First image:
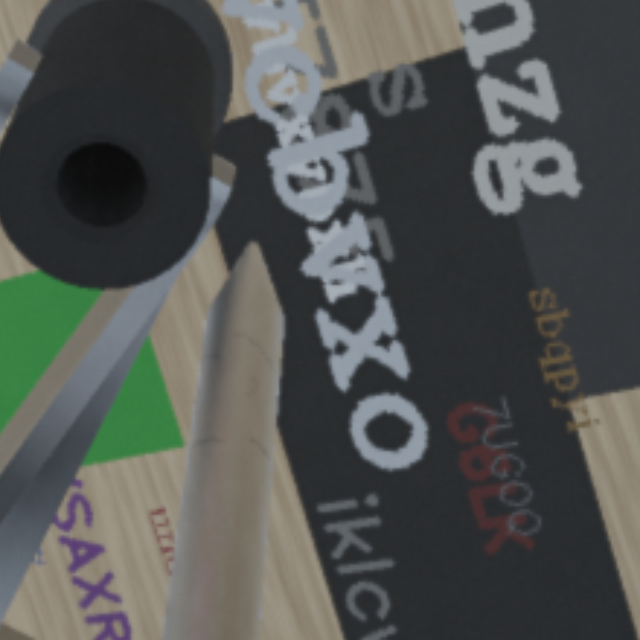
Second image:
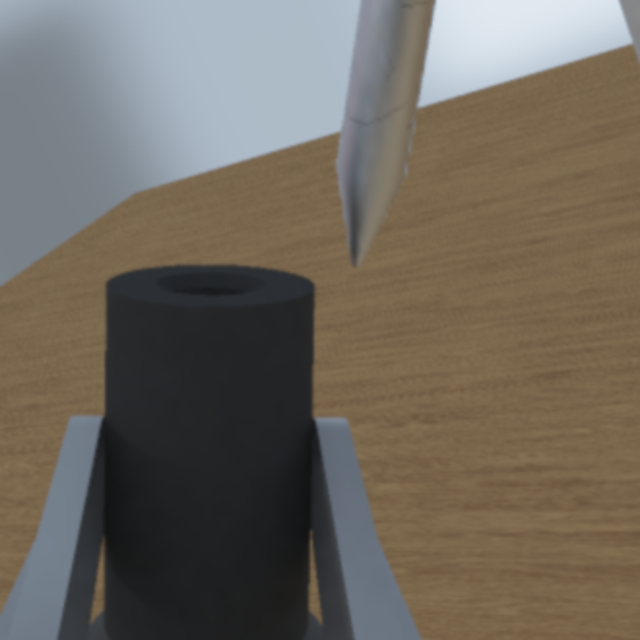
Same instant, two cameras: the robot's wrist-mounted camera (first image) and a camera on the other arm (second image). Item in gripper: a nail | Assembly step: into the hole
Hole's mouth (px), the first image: (100, 190)
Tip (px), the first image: (253, 246)
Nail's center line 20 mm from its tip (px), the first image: (230, 452)
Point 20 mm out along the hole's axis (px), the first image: (72, 310)
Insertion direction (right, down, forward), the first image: [0.02, -0.41, 0.91]
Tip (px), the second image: (355, 265)
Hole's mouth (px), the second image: (210, 283)
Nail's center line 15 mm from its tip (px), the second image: (385, 79)
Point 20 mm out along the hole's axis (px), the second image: (213, 14)
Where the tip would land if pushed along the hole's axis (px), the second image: (355, 278)
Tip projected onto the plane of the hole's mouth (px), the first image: (252, 240)
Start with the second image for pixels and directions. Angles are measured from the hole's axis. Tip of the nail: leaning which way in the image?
Left
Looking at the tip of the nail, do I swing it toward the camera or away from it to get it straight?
Toward
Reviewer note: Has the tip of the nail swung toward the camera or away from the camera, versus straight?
The tip has swung 16° away from the camera.
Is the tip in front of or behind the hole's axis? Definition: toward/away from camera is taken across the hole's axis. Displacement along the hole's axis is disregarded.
Behind
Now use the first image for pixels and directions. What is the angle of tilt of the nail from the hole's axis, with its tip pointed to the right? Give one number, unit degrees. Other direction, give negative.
+3
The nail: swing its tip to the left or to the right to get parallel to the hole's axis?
Left
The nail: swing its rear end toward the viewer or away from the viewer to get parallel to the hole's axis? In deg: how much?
17 deg toward
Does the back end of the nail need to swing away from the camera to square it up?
No
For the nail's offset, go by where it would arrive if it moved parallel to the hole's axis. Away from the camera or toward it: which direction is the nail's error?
Away from the camera.
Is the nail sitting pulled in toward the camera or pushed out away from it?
Pushed out away from the camera, 2.7 mm.
